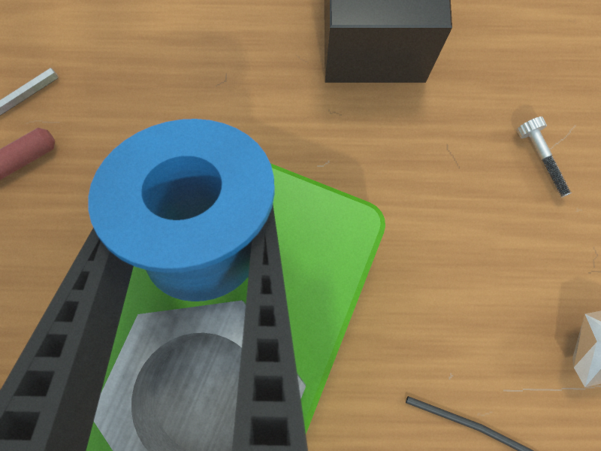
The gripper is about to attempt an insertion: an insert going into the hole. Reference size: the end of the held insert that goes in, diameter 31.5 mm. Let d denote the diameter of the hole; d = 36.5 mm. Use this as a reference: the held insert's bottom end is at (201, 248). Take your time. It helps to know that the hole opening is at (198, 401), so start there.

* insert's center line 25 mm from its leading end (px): (184, 194)
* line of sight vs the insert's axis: 32.2°
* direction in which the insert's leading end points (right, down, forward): [0.02, 0.54, 0.84]
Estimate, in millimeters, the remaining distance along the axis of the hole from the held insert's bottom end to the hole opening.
Can't tell exactly from nearly end-on: roughly 4 to 21 mm. A side view would help.
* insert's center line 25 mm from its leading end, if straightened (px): (182, 230)
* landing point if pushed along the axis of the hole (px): (206, 253)
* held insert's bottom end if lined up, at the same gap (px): (192, 404)
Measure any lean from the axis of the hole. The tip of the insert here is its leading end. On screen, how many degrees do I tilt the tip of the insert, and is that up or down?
20.8°, up
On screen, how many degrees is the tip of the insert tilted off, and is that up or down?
20.8°, down
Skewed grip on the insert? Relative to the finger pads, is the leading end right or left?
right
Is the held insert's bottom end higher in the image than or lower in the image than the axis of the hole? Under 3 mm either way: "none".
higher
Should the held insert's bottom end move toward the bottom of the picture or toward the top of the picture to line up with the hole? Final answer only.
down
